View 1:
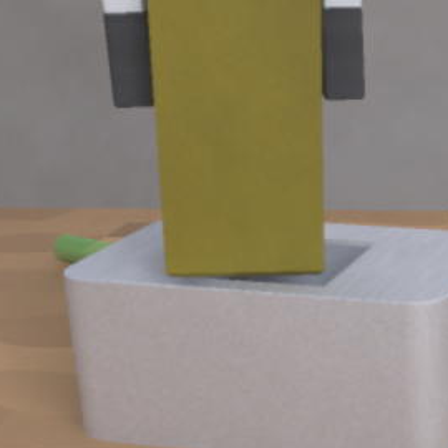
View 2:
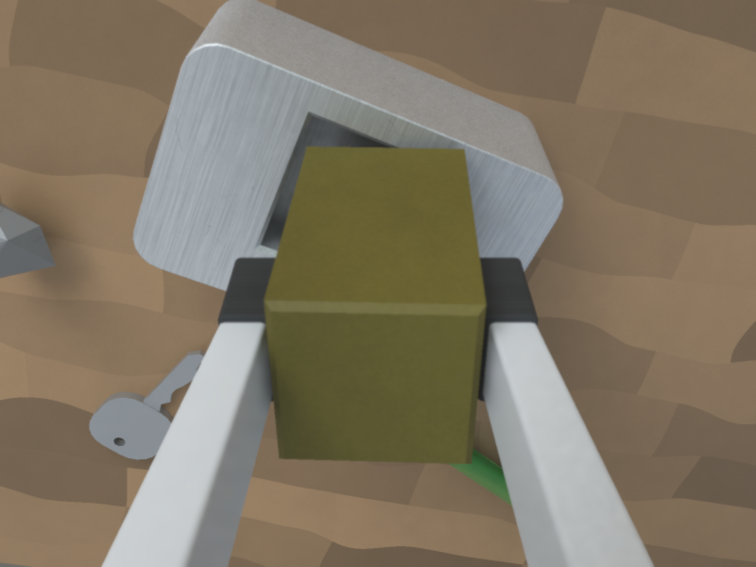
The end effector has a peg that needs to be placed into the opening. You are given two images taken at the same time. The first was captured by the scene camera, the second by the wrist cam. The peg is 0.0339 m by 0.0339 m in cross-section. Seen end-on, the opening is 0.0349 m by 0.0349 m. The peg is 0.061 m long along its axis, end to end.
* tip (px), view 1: [246, 256]
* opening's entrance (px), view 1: [276, 258]
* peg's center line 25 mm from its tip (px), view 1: [242, 146]
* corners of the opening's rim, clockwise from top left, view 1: [172, 274], [237, 234], [372, 242], [321, 285]
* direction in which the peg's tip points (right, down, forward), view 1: [-0.03, 0.92, 0.38]
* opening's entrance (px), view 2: [356, 212]
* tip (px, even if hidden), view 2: [385, 214]
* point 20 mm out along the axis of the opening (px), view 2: [353, 257]
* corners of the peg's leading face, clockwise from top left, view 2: [313, 149], [458, 151], [450, 274], [319, 271]
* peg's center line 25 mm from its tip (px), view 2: [381, 273]
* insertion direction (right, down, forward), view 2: [0.00, -0.55, 0.84]
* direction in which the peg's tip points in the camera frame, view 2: [0.04, -0.55, 0.84]
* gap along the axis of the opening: 0.7 mm
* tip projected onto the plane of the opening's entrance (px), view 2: [385, 213]
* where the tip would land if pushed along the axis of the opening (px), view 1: [246, 259]
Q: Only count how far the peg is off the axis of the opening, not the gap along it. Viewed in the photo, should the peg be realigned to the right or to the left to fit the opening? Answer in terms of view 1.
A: Right
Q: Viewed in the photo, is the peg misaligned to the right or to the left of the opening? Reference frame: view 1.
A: Left
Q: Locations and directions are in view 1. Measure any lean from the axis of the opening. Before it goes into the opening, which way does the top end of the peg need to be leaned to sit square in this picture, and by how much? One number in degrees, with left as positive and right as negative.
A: 2°
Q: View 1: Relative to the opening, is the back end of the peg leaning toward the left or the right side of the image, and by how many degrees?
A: Toward the right side, 2 degrees
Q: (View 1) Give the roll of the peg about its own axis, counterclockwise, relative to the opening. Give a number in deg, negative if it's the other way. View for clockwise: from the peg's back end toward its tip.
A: 23
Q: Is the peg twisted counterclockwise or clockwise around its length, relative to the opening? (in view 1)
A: counterclockwise
